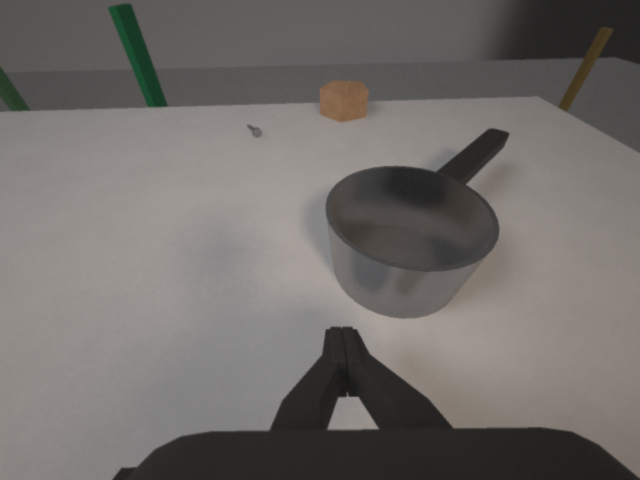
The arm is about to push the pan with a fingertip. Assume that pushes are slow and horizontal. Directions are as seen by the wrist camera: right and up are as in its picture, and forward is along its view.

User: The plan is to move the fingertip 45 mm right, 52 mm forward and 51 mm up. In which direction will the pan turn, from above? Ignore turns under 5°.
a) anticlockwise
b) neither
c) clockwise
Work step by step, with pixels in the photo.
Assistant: The push goes from [341, 340] to [401, 239].
In the photo, it goes mostly up.
The center of mass is at [405, 237]. Projected to the push's height, it's at [412, 211].
The push's line passes through the center of mass.
Pushing up, through the center of mass, slides it with almost no turn.
Answer: b

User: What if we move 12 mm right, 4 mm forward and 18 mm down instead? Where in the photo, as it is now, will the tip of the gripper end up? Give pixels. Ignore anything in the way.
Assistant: [363, 373]
